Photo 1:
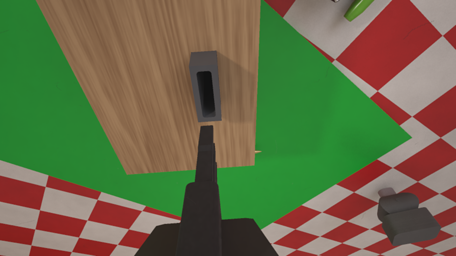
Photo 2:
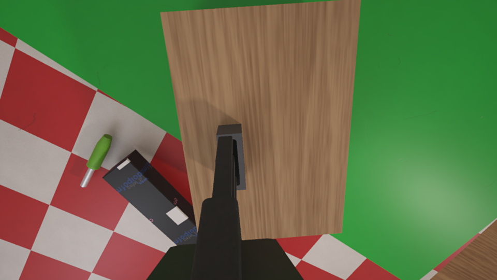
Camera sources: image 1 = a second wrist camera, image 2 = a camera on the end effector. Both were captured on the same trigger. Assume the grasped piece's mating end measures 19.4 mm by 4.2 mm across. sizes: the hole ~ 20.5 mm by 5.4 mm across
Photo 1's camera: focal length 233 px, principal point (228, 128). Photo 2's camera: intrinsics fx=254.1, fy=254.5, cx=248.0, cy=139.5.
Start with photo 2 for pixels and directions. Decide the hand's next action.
Tilt the grasped piece's back end 10° to the near side, pivoting on its tip. Move the grasped piece 0.0015 m right and 0.0098 m to the far side. Then guide it straight in.
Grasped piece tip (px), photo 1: (209, 147)
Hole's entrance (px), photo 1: (206, 96)
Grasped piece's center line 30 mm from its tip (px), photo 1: (206, 219)
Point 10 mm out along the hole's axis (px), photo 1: (206, 111)
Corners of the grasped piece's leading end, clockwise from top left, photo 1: (200, 125), (213, 125), (217, 165), (205, 166)
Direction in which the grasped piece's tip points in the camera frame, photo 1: [-0.05, -0.51, 0.86]
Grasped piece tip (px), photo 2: (227, 159)
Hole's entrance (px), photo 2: (231, 163)
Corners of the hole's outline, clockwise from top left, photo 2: (222, 140), (236, 139), (240, 185), (227, 186)
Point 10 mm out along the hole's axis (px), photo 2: (231, 175)
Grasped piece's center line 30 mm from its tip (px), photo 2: (224, 238)
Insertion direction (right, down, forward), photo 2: [-0.04, -0.35, 0.93]
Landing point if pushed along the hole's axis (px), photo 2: (229, 140)
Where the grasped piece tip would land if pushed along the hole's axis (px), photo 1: (209, 116)
